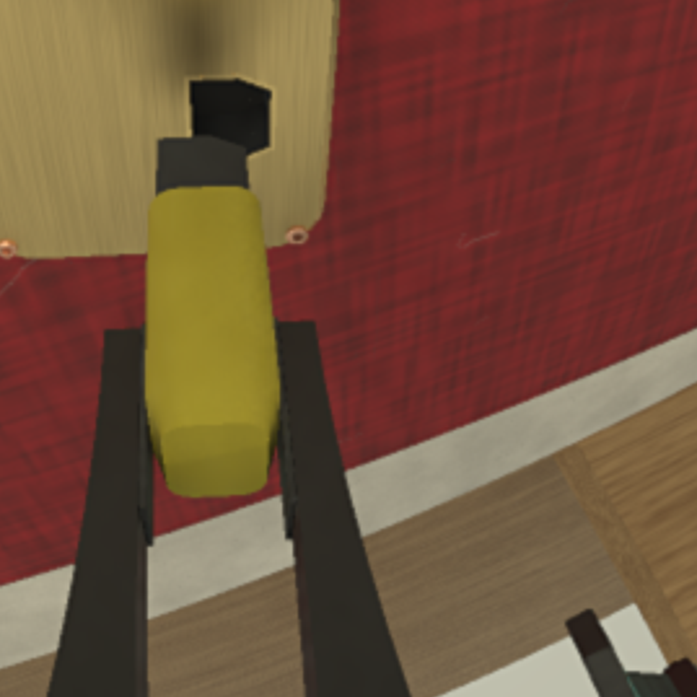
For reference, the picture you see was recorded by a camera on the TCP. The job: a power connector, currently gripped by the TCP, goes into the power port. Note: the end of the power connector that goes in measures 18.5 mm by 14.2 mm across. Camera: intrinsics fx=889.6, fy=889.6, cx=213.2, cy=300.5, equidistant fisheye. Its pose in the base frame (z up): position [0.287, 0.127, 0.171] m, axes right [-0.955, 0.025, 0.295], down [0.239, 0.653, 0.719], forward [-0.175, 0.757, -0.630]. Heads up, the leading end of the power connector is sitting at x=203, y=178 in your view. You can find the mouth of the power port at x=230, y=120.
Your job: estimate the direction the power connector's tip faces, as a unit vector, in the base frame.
[-0.26, 0.00, -0.97]
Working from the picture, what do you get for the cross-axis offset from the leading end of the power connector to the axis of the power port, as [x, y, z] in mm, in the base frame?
[-5.4, 2.2, 1.4]
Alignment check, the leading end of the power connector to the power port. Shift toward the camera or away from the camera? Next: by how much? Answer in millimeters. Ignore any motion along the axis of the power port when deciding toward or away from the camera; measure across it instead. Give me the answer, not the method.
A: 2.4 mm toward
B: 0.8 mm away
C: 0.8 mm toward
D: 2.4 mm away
D
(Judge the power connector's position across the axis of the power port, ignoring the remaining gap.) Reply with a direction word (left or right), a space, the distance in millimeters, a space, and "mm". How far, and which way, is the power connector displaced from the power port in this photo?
left 5.5 mm
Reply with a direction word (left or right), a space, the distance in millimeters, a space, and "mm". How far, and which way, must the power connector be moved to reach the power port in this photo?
right 5.5 mm
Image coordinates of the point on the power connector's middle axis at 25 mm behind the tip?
x=208, y=291
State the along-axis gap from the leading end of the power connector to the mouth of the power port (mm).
18.4
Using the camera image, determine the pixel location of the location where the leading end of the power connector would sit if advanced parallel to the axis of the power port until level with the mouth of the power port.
x=200, y=112
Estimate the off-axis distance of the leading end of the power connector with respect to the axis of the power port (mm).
6.0
